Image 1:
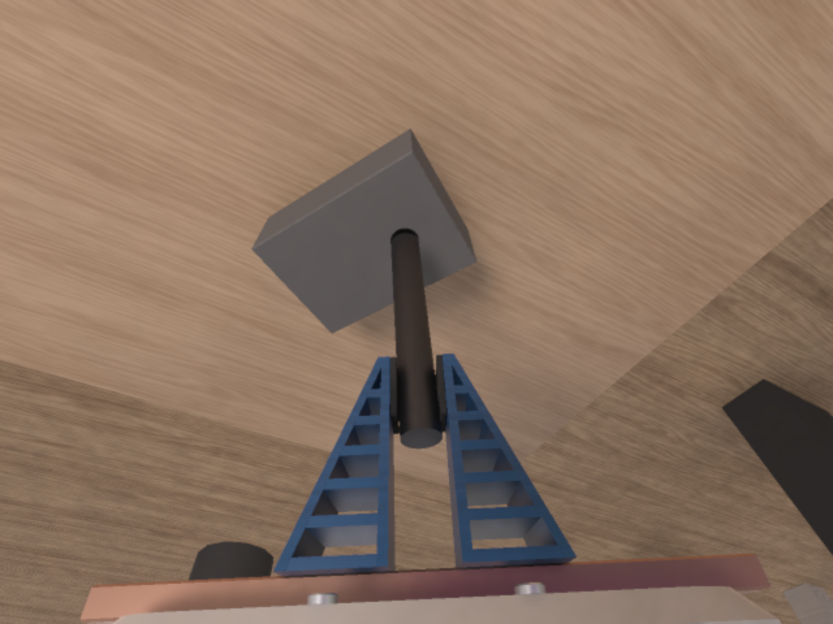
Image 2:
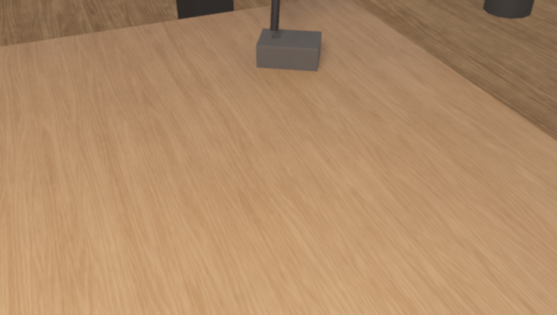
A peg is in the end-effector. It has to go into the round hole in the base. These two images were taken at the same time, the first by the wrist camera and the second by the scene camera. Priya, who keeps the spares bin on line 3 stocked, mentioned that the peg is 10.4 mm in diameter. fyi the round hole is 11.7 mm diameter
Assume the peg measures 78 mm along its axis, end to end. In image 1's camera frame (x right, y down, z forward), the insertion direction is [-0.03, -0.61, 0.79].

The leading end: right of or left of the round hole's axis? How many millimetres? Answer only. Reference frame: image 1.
Left, 0.1 mm

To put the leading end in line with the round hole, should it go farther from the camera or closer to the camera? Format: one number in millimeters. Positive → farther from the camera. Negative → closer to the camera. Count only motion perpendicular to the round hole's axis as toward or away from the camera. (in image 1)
4.1

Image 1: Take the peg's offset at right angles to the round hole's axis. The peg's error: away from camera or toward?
Toward the camera.

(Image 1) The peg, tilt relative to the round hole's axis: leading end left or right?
Left

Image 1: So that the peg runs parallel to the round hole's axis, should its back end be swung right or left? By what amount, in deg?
Left, 2 deg

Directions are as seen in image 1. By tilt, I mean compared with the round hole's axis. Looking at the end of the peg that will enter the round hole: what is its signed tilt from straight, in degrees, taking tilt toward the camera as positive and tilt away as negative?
8°

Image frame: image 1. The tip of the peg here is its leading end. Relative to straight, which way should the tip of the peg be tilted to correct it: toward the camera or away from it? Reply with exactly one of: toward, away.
away

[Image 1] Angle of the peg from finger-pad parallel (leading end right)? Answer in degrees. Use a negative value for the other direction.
-2
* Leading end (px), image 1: x=404, y=245
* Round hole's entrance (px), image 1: x=405, y=241
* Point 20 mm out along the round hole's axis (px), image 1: x=405, y=268
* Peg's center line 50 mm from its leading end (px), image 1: x=413, y=350
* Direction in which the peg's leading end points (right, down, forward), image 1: [-0.07, -0.72, 0.69]
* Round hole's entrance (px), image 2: x=276, y=36
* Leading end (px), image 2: x=274, y=29
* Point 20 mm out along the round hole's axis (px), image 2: x=276, y=20
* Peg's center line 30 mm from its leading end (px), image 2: x=275, y=4
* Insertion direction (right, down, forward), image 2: [0.00, 0.81, 0.59]
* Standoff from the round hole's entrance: 10.3 mm
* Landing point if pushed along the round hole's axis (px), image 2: x=274, y=37
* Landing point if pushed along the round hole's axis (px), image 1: x=404, y=232

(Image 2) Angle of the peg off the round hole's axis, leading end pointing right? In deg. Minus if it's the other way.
-3

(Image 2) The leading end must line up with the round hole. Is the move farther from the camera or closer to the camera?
Farther

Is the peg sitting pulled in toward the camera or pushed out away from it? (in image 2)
Pulled in toward the camera, 3.3 mm.

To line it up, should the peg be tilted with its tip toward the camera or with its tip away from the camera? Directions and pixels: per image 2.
Tilt it 8° with its tip away from the camera.

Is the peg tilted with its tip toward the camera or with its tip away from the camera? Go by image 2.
It's tilted 8° with its tip toward the camera.
